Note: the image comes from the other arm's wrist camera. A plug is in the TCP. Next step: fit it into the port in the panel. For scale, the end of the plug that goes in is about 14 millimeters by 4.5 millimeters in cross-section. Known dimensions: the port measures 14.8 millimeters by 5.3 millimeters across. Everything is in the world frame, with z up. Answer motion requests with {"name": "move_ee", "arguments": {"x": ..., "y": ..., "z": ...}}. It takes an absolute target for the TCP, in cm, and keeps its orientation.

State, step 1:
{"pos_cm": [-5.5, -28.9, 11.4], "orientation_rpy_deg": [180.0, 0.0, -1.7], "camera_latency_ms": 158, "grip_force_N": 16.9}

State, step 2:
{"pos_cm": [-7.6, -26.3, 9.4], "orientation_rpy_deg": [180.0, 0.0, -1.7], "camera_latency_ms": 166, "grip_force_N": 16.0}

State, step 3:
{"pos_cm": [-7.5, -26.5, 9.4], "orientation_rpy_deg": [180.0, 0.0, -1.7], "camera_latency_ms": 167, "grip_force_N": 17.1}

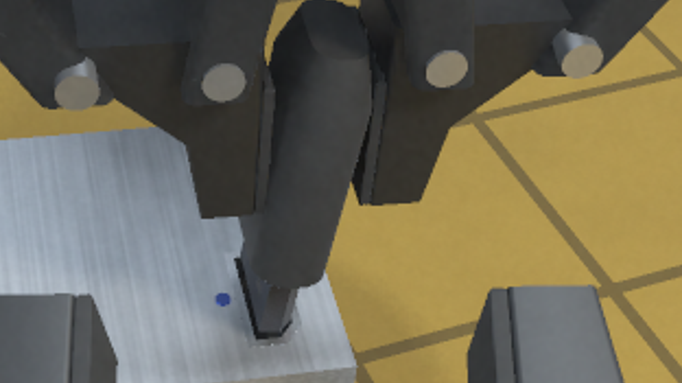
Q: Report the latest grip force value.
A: 17.1 N

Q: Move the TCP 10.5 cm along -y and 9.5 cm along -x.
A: {"name": "move_ee", "arguments": {"x": -17.0, "y": -37.0, "z": 9.4}}

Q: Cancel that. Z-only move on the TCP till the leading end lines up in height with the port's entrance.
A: {"name": "move_ee", "arguments": {"x": -7.5, "y": -26.5, "z": 9.3}}
